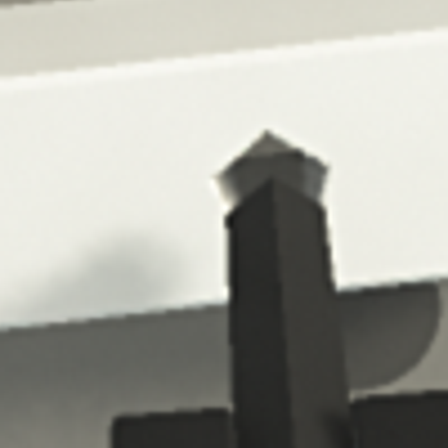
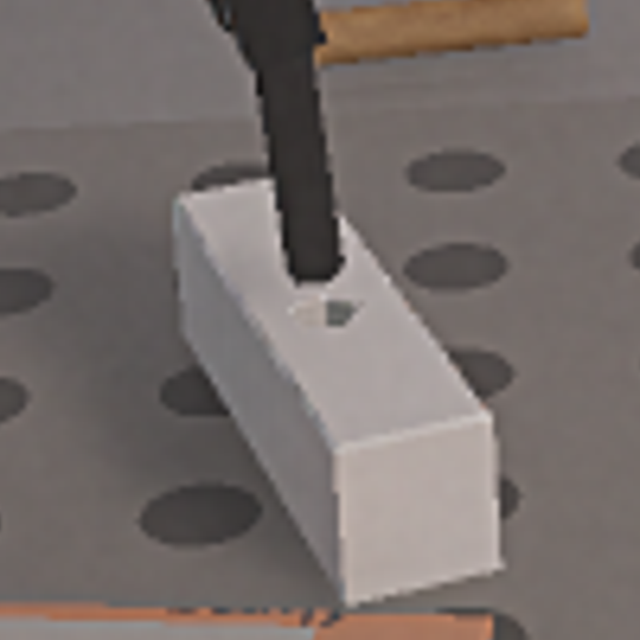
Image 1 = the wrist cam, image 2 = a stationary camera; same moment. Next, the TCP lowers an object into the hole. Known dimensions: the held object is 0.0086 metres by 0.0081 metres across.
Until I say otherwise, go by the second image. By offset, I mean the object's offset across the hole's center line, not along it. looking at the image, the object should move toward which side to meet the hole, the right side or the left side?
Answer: the right side
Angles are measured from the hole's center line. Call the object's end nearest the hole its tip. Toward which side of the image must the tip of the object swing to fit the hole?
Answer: Left
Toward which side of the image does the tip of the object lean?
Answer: Right
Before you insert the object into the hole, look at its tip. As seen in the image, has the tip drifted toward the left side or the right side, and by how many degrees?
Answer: The right side, 4 degrees
